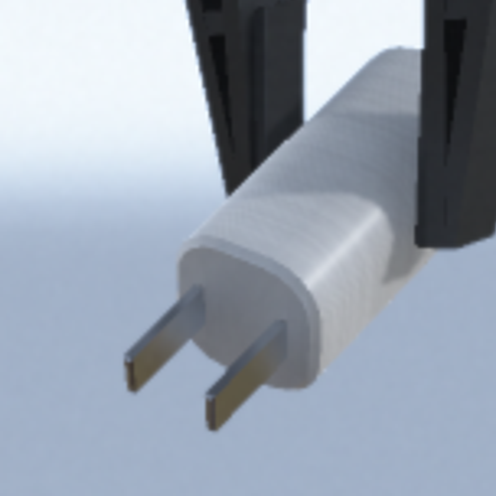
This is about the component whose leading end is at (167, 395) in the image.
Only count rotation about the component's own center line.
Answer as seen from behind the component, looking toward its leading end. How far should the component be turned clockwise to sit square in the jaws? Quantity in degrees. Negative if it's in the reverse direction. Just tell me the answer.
20
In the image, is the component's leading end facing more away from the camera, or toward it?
Toward
